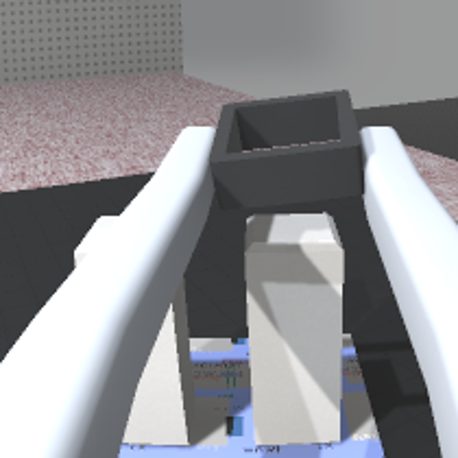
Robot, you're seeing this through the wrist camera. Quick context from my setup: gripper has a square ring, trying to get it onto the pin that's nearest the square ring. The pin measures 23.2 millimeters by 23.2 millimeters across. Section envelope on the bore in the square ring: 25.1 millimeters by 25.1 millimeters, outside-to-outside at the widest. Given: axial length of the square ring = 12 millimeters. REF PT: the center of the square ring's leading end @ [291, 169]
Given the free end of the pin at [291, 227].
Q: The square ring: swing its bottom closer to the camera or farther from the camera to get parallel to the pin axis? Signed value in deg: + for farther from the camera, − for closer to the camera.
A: -13

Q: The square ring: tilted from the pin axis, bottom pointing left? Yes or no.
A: no

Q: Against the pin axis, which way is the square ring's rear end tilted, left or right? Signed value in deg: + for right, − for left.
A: -7

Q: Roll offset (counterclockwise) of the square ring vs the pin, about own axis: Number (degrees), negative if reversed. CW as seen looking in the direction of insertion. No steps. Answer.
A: -4

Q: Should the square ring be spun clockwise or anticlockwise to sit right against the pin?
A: anticlockwise

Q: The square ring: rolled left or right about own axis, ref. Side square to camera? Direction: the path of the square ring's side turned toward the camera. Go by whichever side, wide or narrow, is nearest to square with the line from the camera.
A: left

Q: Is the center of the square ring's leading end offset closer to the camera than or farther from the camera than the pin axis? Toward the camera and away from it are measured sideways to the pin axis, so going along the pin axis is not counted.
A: closer

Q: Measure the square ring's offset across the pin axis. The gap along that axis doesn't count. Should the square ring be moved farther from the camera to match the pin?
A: Yes

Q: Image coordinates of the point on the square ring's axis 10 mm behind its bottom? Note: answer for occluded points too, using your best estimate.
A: [285, 130]

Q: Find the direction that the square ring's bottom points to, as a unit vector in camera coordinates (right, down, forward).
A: [0.12, 0.93, 0.35]

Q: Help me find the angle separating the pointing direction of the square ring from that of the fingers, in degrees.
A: 88°

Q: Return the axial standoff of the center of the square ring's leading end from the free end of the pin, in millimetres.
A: 16.7 mm

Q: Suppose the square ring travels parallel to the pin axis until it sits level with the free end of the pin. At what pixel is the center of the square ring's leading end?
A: [292, 234]

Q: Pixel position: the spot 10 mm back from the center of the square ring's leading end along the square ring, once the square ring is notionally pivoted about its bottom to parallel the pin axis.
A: [290, 127]
